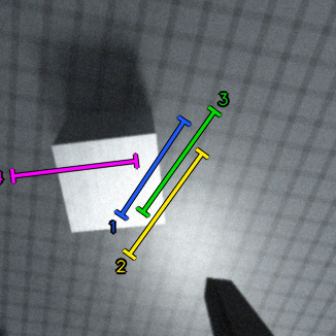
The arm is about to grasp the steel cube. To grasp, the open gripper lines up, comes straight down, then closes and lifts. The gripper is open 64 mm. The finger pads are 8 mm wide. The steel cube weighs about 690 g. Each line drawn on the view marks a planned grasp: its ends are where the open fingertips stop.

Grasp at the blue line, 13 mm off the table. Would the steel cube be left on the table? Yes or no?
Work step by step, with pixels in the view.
Open fingertips: (121, 215) and (184, 121)
Way in: clear.
The fingers overlap it by 31 mm from their tips.
They meet a corner or a slope.
That's too steep for friction to hold.
Answer: Yes
